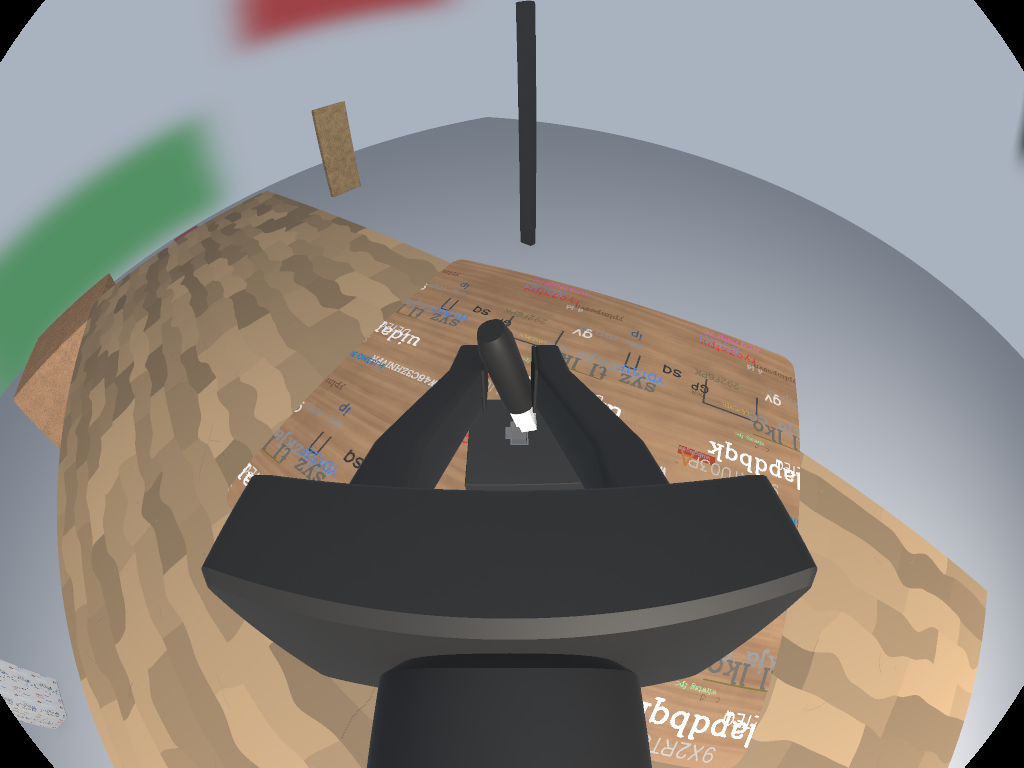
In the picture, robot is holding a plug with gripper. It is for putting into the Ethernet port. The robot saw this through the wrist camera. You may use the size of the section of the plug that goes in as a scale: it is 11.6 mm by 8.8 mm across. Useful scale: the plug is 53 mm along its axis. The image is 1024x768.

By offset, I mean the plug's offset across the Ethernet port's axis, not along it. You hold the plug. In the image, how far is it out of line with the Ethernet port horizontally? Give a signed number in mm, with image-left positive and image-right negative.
-4.3 mm
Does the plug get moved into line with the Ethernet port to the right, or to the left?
left
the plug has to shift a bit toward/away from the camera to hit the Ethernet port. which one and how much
toward, 0.9 mm
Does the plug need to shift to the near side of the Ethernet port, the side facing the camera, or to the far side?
near
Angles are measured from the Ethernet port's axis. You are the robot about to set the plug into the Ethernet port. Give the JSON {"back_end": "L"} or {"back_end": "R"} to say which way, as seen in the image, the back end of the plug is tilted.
{"back_end": "L"}
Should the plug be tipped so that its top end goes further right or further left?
right
